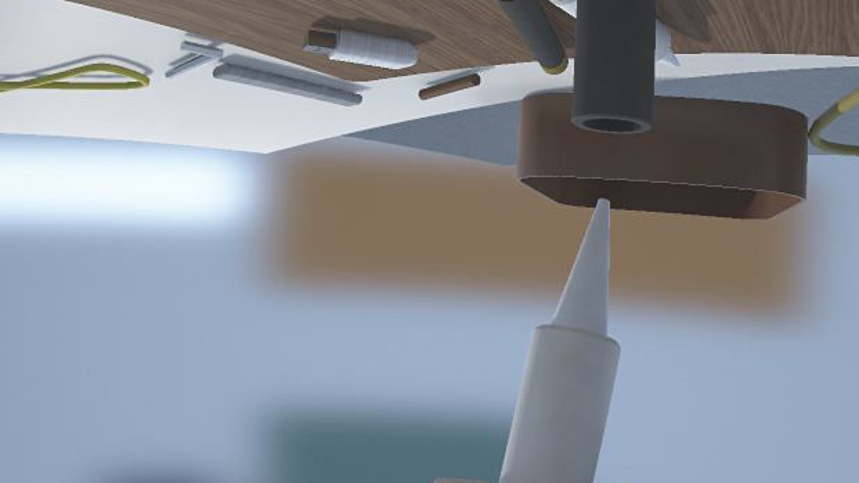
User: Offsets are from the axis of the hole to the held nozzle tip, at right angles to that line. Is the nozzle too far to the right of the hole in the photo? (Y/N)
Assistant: N
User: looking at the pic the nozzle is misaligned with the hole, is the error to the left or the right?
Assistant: to the left
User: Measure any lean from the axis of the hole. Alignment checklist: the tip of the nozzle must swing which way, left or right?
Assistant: left
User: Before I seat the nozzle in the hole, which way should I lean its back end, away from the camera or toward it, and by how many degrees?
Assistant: Away from the camera, by 15 degrees.
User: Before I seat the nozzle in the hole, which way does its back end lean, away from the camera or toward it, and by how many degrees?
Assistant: Toward the camera, by 15 degrees.
